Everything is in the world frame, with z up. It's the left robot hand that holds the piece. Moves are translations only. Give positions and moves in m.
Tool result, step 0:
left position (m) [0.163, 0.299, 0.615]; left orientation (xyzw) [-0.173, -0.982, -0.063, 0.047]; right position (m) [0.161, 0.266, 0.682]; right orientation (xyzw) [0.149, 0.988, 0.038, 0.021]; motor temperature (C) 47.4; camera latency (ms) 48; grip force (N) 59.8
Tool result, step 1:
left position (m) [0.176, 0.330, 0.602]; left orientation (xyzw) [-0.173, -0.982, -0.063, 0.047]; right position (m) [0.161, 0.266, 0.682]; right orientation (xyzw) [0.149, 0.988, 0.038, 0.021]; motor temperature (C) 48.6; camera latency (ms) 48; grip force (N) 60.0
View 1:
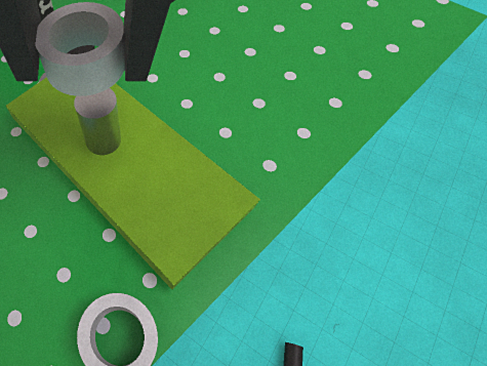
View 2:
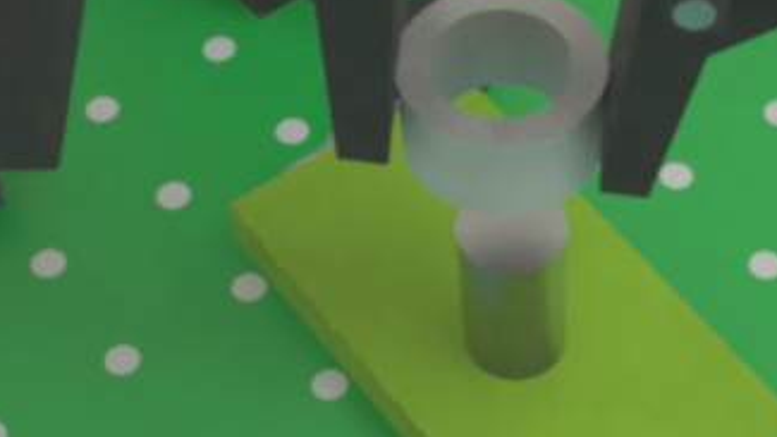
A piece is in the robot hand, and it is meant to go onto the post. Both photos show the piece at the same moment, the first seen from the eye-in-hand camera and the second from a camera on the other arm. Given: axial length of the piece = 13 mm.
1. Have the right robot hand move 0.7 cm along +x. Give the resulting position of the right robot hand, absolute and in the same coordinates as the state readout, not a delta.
[0.168, 0.266, 0.682]

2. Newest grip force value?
60.0 N

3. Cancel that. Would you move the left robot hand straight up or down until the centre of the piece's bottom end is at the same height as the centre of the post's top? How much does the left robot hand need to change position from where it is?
[0.000, 0.000, -0.020]
